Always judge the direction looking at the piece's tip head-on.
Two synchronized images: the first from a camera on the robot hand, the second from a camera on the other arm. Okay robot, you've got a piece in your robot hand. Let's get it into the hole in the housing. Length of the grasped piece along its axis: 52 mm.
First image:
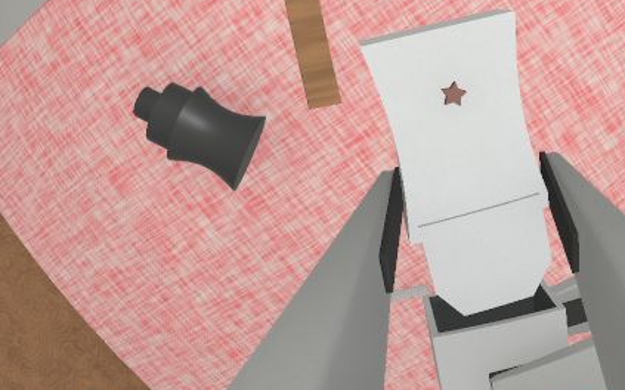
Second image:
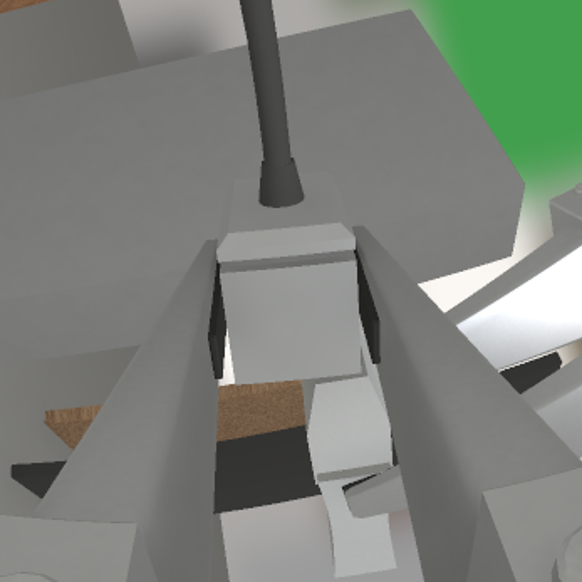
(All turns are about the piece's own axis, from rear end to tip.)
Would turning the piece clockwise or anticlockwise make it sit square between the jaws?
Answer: Anticlockwise

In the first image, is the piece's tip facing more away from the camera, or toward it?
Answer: Away
